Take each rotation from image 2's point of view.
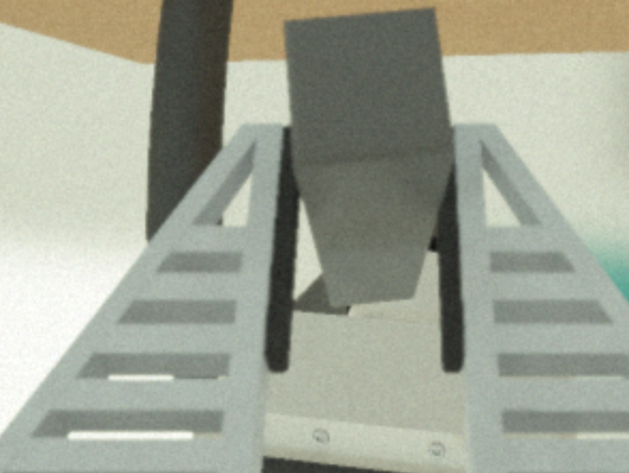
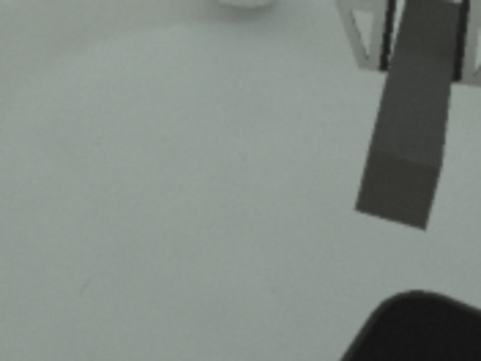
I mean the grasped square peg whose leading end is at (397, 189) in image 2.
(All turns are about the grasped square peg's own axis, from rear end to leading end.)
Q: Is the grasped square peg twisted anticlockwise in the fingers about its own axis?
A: no
